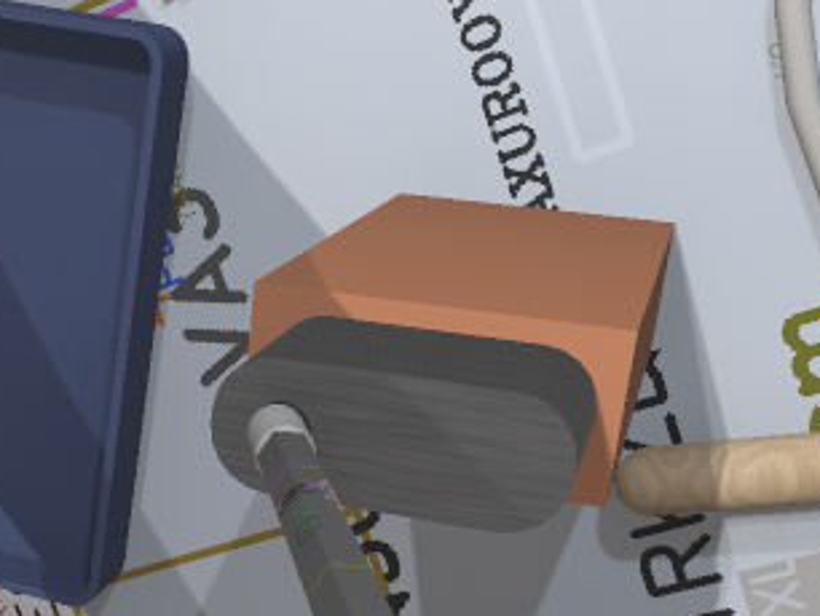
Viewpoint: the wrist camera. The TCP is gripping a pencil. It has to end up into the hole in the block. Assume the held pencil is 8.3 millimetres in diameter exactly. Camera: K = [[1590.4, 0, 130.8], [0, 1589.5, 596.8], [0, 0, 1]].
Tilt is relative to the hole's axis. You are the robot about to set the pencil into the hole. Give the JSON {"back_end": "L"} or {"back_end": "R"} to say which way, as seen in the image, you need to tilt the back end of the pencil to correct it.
{"back_end": "L"}
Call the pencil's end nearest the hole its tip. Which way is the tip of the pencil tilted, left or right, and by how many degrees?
Left, 21.5 degrees
